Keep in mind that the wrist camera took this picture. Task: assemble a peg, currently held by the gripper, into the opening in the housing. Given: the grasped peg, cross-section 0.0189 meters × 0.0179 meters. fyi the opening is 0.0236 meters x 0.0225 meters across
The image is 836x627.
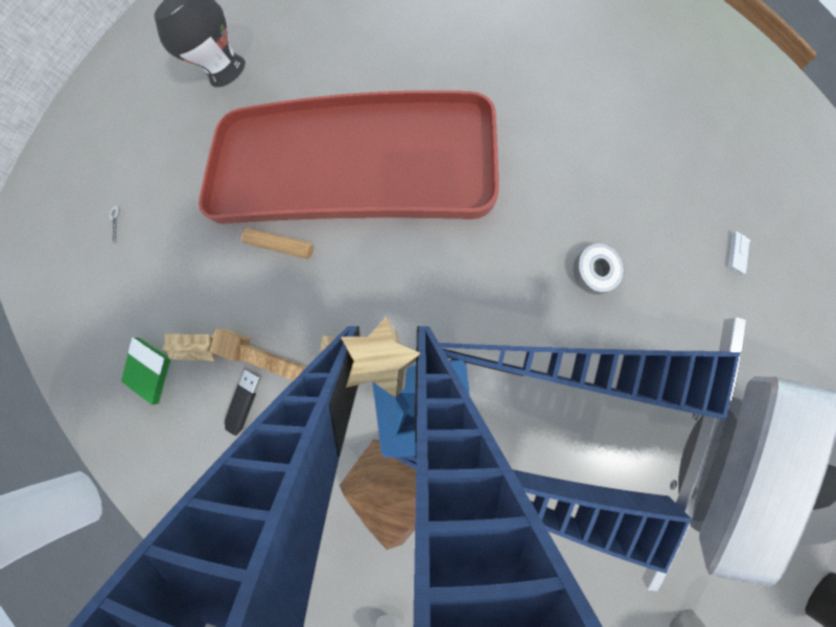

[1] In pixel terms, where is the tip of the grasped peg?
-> (392, 361)

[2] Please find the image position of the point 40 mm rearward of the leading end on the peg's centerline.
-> (378, 358)

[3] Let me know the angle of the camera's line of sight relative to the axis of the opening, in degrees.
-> 12 deg

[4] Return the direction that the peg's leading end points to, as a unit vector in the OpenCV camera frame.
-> [0.01, 0.14, 0.99]

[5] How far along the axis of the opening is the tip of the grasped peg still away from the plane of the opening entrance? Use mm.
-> Can't tell exactly when looking along the axis: roughly 0 to 9 mm. A side view would settle it.

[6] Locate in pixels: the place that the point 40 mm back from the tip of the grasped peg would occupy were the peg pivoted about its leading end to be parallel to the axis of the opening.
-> (359, 367)

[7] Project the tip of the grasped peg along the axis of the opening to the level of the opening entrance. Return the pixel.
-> (392, 361)

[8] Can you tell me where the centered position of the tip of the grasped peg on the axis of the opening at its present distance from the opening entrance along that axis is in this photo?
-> (422, 411)

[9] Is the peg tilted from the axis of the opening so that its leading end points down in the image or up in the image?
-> down

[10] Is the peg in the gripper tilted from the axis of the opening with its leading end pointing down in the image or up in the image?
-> down

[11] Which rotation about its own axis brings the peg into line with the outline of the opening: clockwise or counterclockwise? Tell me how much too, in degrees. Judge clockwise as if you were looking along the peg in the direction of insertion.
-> 0 deg

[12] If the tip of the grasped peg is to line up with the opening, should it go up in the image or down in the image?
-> down

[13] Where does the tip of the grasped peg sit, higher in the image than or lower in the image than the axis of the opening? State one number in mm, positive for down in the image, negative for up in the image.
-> -17.0

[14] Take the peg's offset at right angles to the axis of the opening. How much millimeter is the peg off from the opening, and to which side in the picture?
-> 10.3 mm to the left

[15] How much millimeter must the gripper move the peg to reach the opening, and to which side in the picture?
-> 10.3 mm to the right

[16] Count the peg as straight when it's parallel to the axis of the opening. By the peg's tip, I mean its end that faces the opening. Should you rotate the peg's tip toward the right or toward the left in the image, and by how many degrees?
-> Toward the right, 6°

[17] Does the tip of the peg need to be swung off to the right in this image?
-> Yes.
